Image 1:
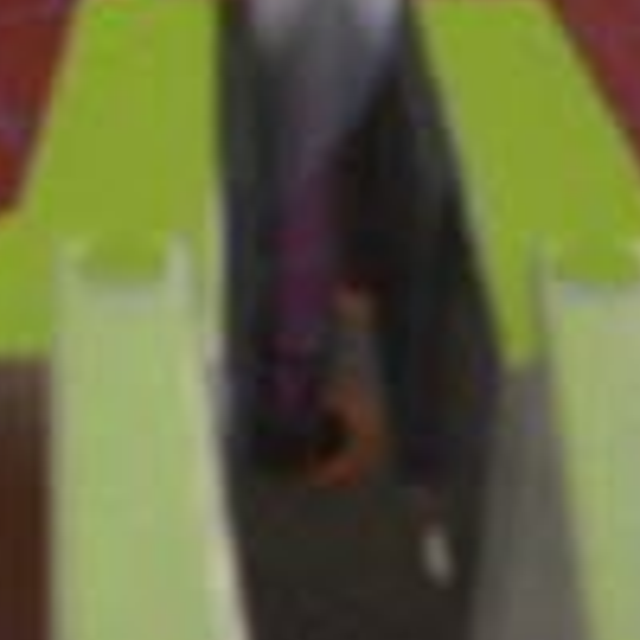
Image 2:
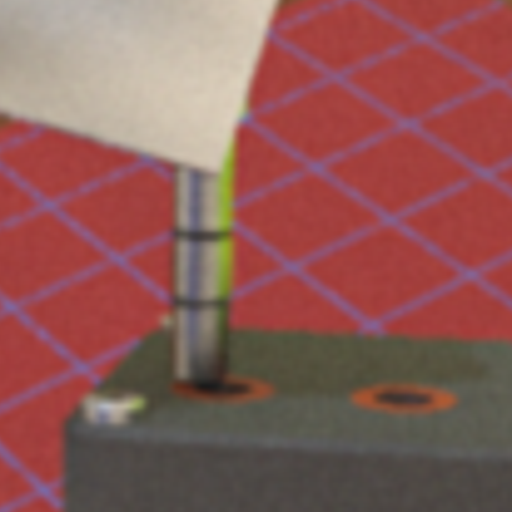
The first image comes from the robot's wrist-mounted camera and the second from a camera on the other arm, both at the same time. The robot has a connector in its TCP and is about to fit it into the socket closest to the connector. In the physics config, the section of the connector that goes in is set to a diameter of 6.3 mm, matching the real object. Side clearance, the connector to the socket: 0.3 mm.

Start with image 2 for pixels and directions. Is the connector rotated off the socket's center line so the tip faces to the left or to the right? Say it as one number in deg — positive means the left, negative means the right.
0
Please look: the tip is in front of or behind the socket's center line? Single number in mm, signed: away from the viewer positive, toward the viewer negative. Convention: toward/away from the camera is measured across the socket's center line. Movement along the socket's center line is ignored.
2.1
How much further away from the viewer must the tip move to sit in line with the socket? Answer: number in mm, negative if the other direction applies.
-2.1
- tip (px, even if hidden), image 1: (284, 452)
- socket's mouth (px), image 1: (310, 432)
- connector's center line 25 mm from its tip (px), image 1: (300, 266)
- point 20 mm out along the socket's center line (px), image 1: (325, 286)
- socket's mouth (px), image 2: (222, 389)
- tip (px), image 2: (199, 383)
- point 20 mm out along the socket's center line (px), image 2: (225, 208)
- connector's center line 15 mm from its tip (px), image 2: (201, 249)
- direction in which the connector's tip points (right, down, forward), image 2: [-0.01, 0.99, 0.14]
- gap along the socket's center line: 0.2 mm
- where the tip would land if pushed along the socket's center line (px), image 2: (199, 384)
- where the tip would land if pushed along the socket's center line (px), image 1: (284, 453)
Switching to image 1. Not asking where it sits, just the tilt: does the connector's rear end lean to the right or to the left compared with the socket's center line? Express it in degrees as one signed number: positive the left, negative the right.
0
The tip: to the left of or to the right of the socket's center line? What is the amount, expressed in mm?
2.1 mm left
